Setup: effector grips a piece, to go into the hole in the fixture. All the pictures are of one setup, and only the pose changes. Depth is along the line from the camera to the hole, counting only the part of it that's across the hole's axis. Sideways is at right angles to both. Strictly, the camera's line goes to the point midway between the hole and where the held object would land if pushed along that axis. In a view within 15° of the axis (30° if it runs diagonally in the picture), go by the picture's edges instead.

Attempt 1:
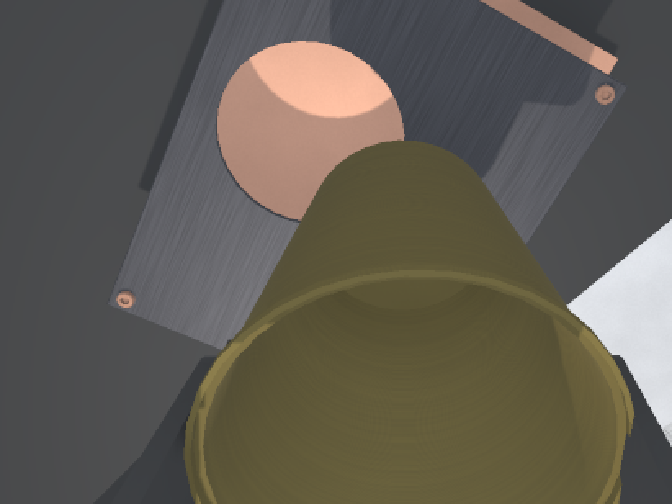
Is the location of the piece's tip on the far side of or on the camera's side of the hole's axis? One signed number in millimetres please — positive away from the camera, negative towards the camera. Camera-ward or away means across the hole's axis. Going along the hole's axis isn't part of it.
10

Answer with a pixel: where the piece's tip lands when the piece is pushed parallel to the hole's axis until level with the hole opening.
(404, 192)

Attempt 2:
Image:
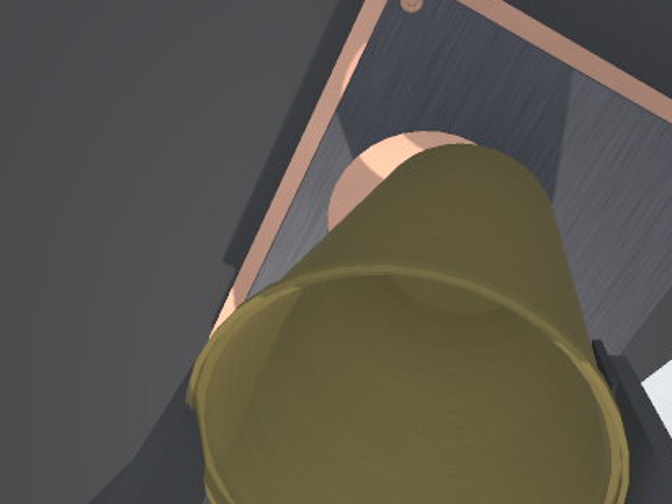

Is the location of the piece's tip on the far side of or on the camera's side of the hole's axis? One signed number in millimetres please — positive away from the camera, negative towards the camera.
-1

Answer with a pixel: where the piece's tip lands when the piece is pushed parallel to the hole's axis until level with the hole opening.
(459, 219)

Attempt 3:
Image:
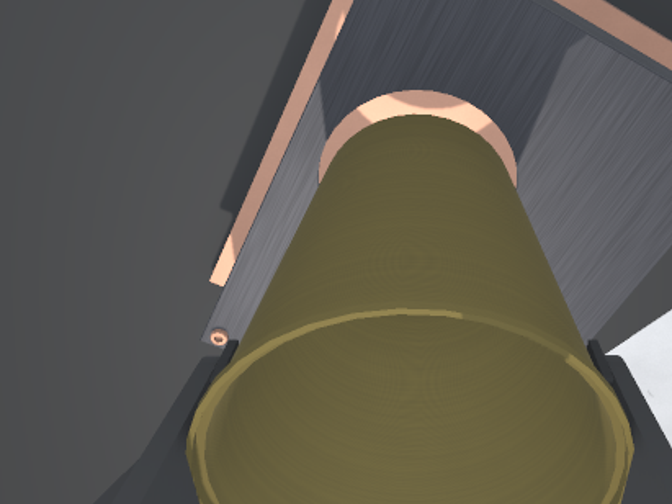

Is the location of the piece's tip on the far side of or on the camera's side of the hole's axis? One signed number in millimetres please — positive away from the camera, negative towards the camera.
-1

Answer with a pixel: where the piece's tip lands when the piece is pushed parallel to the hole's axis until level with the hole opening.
(418, 184)

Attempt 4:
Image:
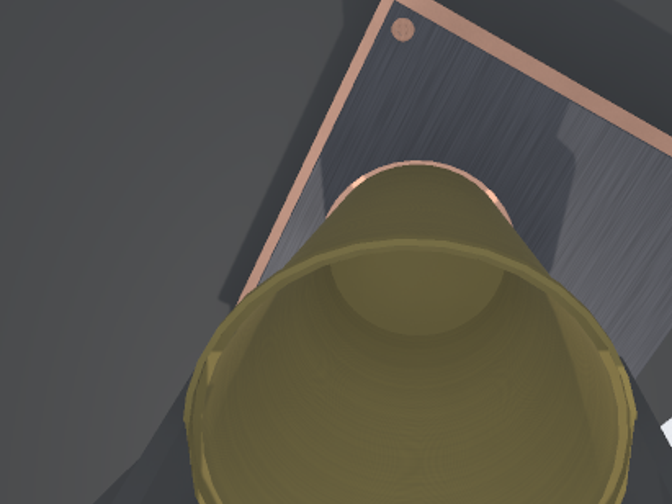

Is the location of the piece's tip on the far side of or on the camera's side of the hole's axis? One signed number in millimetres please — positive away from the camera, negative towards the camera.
-2

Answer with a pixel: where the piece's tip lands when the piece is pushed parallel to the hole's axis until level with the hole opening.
(418, 252)

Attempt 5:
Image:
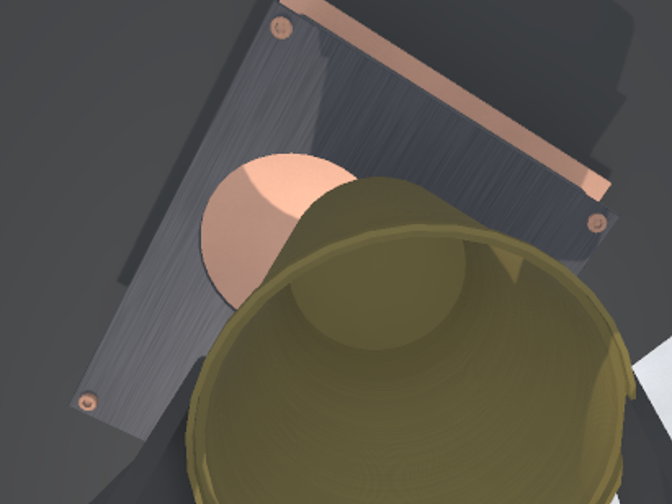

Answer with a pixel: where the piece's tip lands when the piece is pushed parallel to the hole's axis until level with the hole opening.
(381, 253)

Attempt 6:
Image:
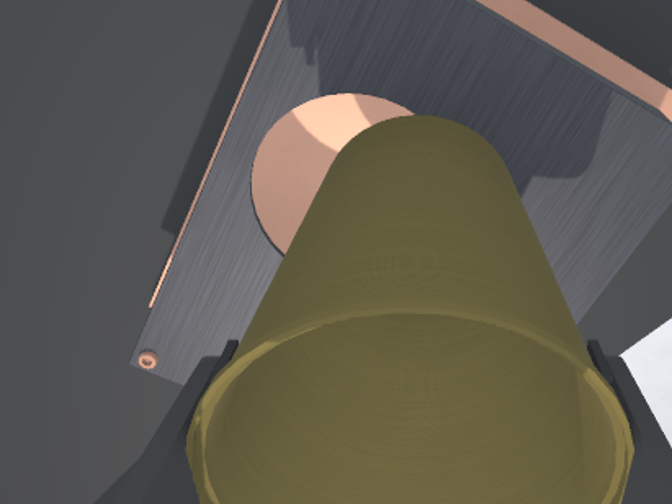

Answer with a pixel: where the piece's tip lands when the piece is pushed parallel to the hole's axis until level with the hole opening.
(419, 201)

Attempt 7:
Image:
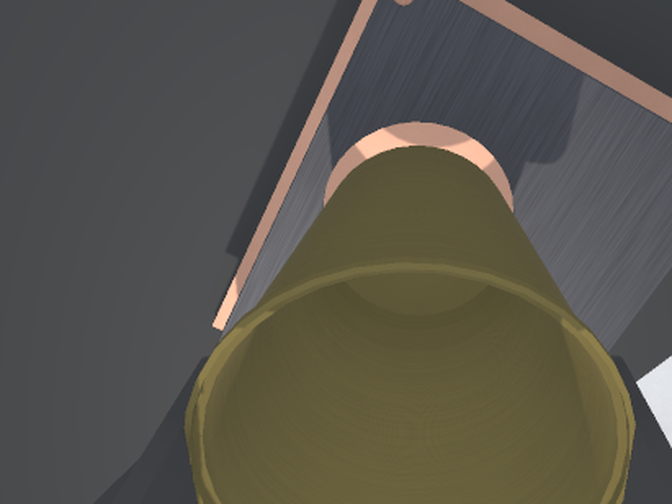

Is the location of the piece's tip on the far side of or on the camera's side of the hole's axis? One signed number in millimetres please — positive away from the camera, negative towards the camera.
0

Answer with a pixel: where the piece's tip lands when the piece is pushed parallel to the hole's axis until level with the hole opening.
(418, 216)

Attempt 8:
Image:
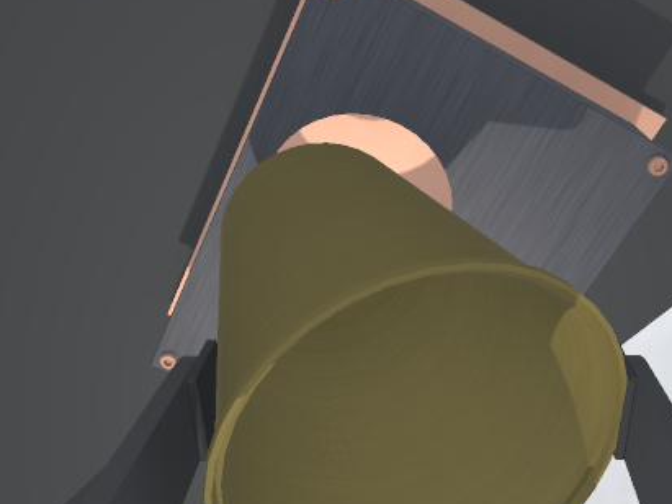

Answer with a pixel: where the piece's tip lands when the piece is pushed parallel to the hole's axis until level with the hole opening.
(330, 204)
